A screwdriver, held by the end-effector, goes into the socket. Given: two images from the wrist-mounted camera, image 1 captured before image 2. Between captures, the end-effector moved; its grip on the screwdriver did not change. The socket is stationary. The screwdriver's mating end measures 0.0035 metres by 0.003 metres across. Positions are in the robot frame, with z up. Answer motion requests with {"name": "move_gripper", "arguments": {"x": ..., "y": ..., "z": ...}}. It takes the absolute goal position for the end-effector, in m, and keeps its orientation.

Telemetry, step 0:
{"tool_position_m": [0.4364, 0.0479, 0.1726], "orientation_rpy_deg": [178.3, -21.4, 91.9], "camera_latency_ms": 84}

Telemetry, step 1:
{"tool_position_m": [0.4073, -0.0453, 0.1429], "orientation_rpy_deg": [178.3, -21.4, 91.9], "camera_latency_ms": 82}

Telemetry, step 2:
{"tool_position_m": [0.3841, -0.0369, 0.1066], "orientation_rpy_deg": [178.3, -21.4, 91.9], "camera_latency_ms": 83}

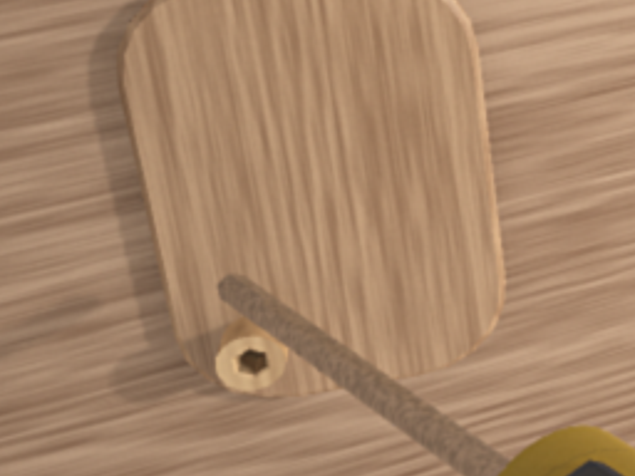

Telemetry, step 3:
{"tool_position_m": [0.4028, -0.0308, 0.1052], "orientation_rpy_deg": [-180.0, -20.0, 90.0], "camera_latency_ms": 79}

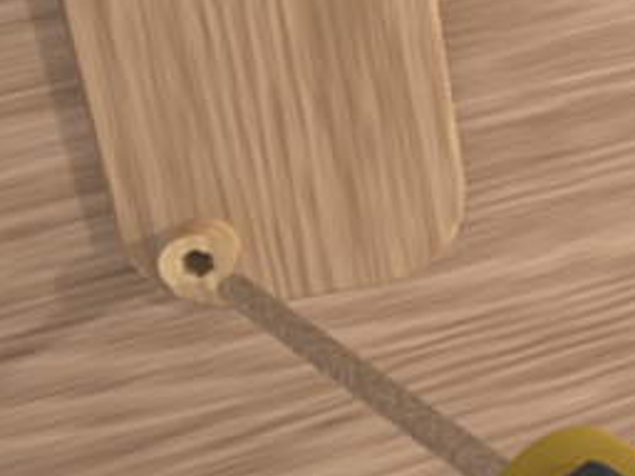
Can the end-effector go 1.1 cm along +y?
{"name": "move_gripper", "arguments": {"x": 0.4028, "y": -0.0198, "z": 0.1052}}
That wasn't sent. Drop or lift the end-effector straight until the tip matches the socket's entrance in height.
{"name": "move_gripper", "arguments": {"x": 0.4028, "y": -0.0308, "z": 0.1021}}
